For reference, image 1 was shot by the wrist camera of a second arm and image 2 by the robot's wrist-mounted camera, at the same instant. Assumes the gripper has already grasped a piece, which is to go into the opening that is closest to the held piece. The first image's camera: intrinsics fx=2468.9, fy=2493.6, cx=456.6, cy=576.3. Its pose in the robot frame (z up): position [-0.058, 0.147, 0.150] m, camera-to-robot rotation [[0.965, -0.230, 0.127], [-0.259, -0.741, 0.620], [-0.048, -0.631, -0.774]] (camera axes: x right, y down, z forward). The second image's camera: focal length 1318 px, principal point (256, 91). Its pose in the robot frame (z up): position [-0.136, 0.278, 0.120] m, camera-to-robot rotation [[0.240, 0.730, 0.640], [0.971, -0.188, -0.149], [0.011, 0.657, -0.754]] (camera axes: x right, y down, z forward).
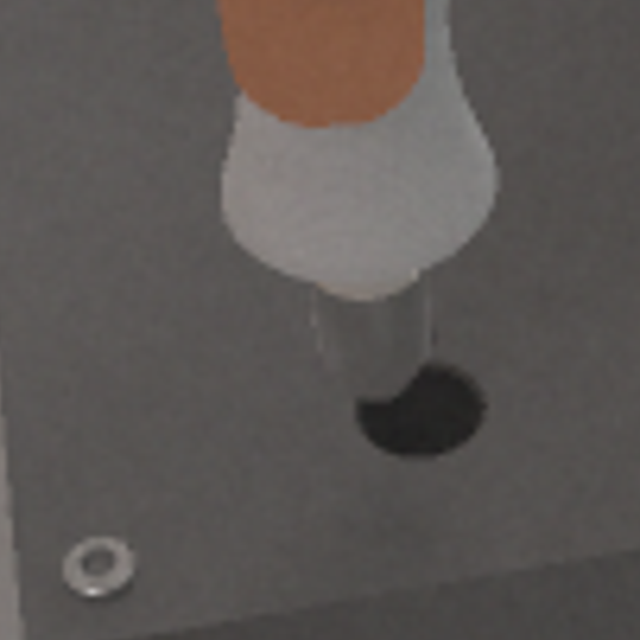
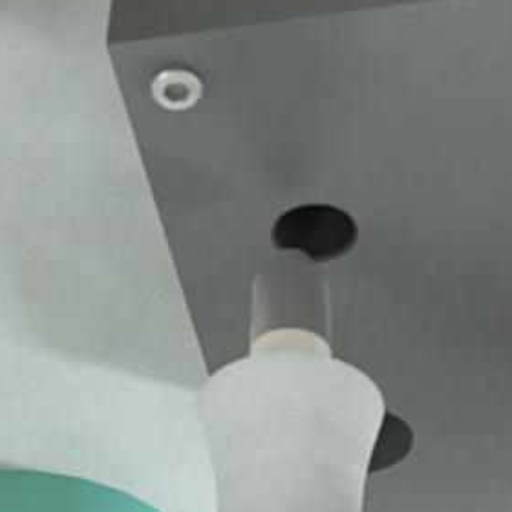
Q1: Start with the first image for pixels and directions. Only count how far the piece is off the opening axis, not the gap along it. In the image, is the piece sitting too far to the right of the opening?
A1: No

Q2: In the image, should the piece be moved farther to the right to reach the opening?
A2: Yes

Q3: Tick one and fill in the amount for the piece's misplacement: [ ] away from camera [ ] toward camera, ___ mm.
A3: Toward camera, 3 mm

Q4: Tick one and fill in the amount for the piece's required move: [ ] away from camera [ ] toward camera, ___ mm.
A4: Away from camera, 3 mm

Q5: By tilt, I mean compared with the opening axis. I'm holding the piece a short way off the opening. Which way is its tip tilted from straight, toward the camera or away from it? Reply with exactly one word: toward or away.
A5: away

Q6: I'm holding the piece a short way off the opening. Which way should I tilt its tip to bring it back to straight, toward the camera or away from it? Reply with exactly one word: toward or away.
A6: toward
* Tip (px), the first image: (379, 378)
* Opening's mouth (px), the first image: (420, 408)
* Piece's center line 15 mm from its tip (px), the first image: (361, 213)
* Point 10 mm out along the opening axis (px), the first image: (411, 302)
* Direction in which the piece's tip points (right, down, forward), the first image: [0.05, 0.60, 0.80]
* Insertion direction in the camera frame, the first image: [0.05, 0.63, 0.77]
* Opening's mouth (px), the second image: (314, 234)
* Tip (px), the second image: (291, 261)
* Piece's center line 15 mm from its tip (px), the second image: (290, 386)
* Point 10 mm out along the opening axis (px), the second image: (319, 309)
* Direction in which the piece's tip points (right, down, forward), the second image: [0.03, -0.66, 0.75]
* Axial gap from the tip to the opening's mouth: 6 mm
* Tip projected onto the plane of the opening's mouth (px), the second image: (289, 218)
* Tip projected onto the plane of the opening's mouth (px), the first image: (385, 439)

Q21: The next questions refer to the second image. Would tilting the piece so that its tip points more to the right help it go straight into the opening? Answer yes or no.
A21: no

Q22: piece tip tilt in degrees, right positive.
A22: 2
